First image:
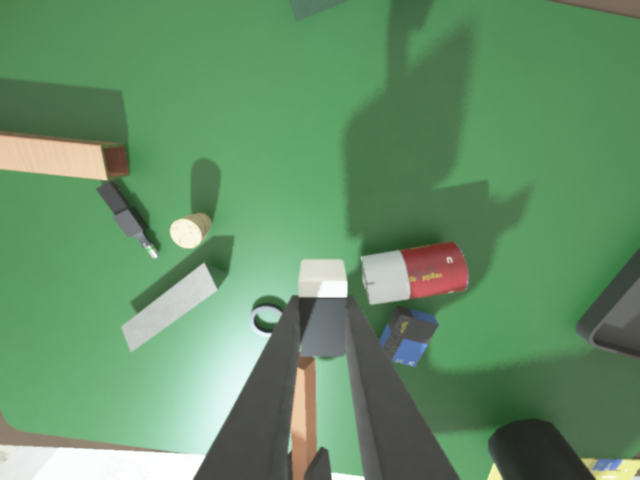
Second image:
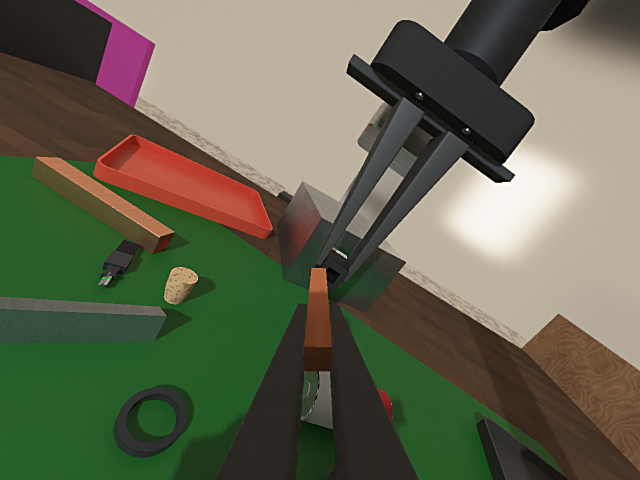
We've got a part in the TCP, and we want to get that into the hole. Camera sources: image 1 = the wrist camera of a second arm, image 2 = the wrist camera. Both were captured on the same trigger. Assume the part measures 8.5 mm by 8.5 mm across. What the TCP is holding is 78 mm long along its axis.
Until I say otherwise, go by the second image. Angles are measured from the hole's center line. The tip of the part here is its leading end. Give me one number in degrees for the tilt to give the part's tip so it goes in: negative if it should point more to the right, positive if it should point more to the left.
-3°

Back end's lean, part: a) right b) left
a

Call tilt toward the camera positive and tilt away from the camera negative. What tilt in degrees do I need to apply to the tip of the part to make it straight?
+4°

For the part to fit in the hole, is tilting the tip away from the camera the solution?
No

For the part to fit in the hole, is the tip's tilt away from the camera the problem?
Yes

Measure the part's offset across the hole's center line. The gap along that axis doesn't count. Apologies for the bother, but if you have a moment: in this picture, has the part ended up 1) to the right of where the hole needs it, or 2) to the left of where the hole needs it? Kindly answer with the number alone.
2

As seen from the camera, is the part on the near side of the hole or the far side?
near

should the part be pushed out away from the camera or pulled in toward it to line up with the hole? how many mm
pushed out away from the camera, 4 mm

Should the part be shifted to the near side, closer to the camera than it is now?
No

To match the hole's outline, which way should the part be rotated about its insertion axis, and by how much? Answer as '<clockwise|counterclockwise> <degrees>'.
clockwise 32
